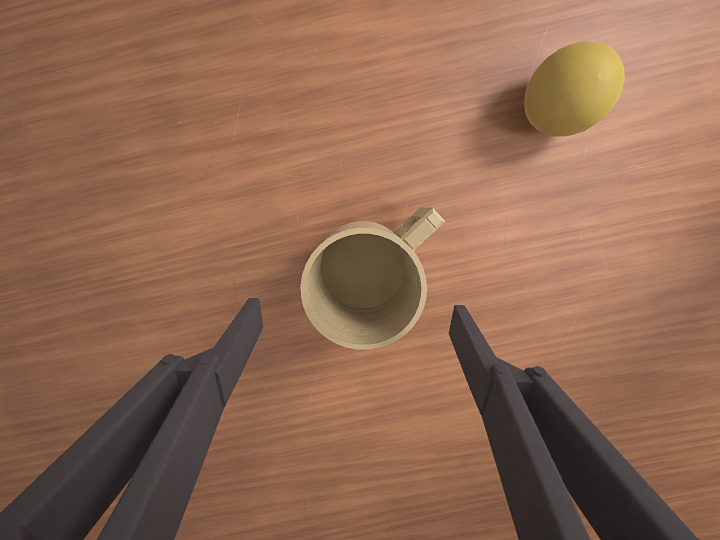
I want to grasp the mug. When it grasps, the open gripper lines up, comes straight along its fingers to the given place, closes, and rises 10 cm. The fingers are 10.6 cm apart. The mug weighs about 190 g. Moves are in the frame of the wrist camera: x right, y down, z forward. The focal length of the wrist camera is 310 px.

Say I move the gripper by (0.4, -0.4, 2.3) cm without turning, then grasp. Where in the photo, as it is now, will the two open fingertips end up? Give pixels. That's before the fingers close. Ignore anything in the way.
(278, 302) and (446, 308)

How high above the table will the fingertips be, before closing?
7.6 cm

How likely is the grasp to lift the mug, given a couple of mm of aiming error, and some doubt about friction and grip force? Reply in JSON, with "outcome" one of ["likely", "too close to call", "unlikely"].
{"outcome": "too close to call"}
